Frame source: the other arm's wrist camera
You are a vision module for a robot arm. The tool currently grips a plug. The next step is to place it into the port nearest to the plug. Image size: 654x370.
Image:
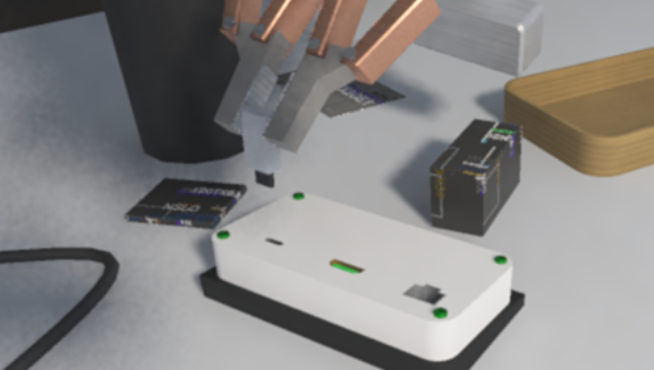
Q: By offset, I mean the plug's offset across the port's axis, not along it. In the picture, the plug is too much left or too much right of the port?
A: Too much left
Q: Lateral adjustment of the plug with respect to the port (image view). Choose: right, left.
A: Right
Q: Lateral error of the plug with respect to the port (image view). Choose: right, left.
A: Left
